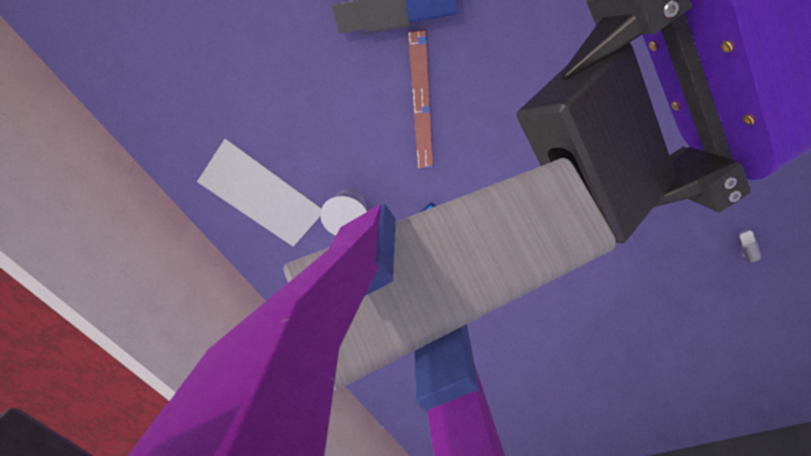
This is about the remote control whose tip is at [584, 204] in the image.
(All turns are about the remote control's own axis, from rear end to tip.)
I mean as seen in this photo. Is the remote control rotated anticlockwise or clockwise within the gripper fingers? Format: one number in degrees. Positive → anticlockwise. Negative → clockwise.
31.2
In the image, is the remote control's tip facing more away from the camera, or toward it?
away
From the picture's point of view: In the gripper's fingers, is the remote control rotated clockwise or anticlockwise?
anticlockwise
